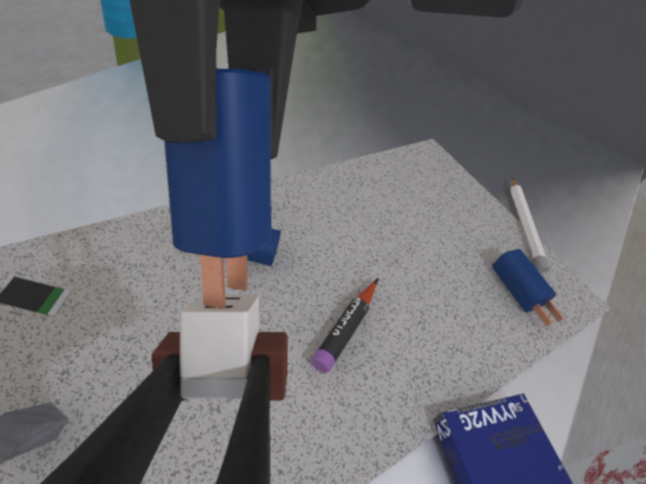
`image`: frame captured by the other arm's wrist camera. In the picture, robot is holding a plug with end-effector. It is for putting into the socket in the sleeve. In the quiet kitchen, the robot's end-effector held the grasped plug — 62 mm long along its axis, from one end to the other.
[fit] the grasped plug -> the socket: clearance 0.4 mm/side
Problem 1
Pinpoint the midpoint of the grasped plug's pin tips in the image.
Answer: (226, 297)

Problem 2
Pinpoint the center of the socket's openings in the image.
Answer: (223, 302)

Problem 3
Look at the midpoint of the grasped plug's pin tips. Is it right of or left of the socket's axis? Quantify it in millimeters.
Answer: 1.0 mm right

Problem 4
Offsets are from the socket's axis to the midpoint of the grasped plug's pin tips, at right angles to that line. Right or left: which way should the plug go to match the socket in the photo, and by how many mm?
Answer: Left, 1.0 mm

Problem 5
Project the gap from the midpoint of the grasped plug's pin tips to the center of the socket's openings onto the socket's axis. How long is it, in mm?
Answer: 2.0 mm

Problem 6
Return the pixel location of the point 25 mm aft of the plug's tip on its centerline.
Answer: (222, 214)

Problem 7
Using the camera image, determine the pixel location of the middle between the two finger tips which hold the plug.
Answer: (224, 150)

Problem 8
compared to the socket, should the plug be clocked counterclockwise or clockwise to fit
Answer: counterclockwise

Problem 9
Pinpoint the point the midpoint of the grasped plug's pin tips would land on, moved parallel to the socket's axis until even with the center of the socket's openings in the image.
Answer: (226, 304)

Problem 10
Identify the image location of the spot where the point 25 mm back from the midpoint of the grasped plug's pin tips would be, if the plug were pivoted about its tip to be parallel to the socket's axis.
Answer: (226, 212)

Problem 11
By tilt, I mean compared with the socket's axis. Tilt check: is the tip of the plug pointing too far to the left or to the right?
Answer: right

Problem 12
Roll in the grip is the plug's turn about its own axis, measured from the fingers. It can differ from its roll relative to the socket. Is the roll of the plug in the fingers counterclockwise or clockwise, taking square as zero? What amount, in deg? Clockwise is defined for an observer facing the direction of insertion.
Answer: 0.7° counterclockwise

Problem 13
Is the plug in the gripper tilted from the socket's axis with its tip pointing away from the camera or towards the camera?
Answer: Away

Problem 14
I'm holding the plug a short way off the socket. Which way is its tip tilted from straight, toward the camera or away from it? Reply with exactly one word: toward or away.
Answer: away

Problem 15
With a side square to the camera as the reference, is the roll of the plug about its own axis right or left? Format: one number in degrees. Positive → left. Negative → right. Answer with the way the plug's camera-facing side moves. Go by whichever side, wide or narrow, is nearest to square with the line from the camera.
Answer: 32.2

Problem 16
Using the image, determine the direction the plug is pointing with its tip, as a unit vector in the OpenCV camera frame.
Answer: [-0.02, 0.95, 0.30]
